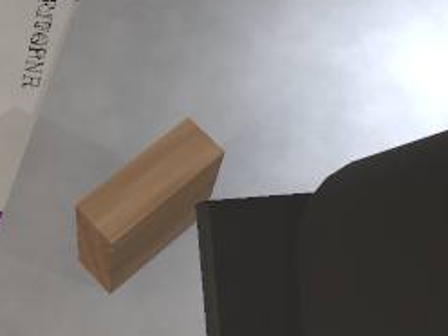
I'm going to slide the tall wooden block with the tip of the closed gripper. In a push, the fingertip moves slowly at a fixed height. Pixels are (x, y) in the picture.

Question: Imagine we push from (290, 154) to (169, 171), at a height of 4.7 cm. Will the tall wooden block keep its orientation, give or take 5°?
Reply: No
